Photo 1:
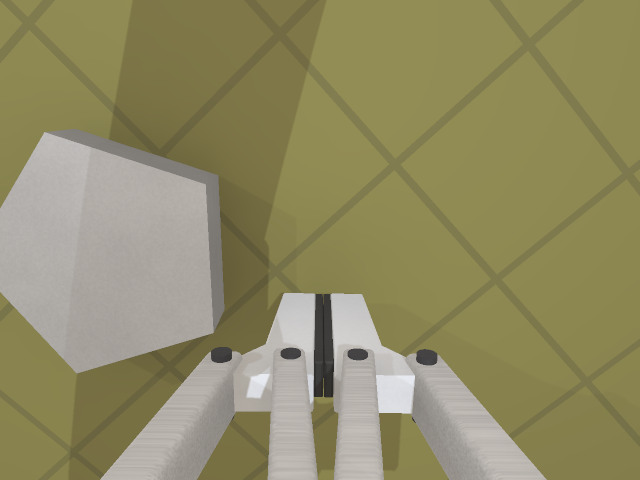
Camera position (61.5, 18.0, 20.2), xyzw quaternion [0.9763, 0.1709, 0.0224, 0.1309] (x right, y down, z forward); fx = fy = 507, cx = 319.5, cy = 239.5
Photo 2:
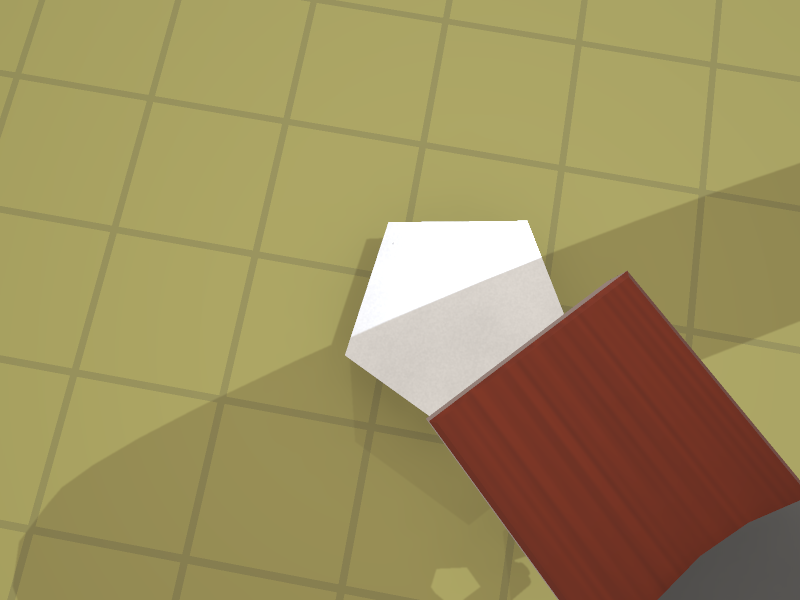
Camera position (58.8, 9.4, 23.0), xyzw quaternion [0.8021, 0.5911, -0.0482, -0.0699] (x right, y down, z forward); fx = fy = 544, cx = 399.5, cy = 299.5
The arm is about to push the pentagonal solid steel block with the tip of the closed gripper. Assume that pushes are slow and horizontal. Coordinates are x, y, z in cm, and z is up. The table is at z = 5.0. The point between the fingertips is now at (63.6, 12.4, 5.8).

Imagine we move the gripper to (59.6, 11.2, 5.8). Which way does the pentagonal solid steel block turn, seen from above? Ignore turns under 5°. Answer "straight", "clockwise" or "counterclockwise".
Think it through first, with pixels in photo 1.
The push goes from (322, 307) to (187, 299).
In photo 1, it goes mostly left.
The center of mass is at (114, 252).
The push's line passes below the center of mass.
Pushing left, below the center of mass, turns it clockwise.
Answer: clockwise

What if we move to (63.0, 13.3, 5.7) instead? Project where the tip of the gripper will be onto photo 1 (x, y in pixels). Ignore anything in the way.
(315, 273)

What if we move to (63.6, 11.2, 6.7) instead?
(309, 352)

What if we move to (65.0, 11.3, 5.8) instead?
(352, 352)

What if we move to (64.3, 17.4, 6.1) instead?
(410, 159)
